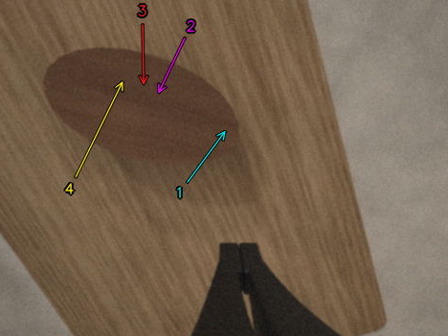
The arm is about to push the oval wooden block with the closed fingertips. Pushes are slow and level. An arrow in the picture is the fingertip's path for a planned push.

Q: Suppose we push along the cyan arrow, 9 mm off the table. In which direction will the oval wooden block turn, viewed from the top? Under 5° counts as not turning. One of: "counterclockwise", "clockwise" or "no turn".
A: counterclockwise
